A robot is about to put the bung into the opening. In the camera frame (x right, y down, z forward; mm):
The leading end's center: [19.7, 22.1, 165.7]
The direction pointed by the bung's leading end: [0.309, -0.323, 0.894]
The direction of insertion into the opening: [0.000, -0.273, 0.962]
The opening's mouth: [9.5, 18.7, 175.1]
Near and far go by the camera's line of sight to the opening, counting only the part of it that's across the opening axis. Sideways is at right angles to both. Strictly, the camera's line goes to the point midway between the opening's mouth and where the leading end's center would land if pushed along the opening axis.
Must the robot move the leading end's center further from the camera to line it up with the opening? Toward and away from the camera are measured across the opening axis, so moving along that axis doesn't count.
no
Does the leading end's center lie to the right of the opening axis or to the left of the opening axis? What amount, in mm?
right, 9.8 mm
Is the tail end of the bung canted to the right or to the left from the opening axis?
left
